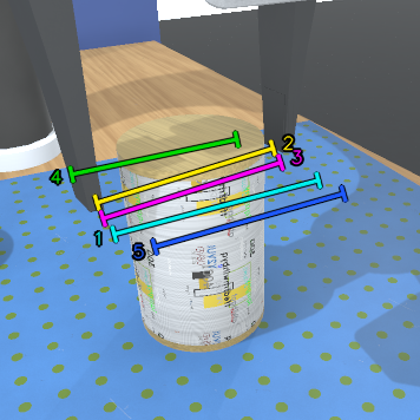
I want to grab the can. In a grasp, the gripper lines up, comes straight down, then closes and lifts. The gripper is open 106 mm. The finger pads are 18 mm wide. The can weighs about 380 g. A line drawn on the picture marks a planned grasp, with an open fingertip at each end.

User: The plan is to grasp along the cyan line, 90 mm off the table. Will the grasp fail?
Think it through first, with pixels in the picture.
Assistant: Open fingertips: (114, 234) and (318, 180)
Way in: clear.
The fingers overlap it by 20 mm from their tips.
They meet a corner or a slope.
That's too steep for friction to hold.
Answer: Yes.
